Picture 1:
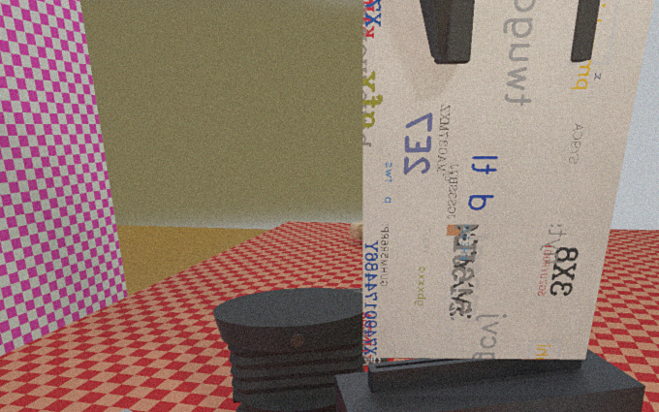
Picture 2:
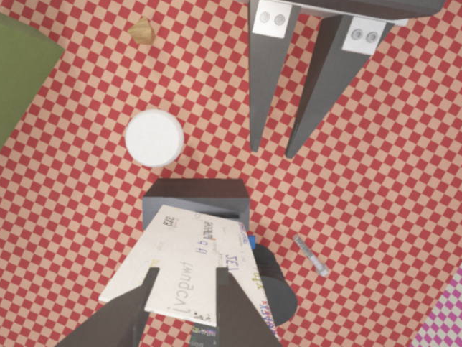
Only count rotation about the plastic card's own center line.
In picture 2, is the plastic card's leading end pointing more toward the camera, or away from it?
Away

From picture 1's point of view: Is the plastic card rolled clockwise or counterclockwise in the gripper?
Clockwise

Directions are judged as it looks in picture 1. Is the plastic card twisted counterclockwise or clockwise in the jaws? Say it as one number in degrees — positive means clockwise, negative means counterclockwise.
12.8

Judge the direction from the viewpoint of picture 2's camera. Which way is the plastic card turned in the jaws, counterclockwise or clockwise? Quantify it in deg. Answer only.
Clockwise, 12.8°
